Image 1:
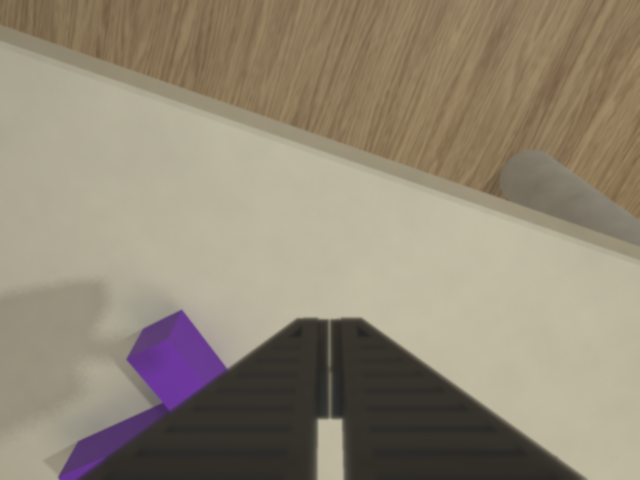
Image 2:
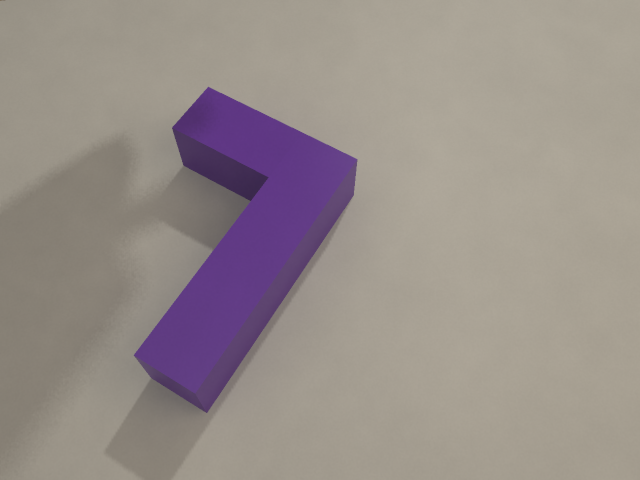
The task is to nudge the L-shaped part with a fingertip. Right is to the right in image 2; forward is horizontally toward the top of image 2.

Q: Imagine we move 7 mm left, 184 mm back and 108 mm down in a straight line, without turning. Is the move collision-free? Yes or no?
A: No
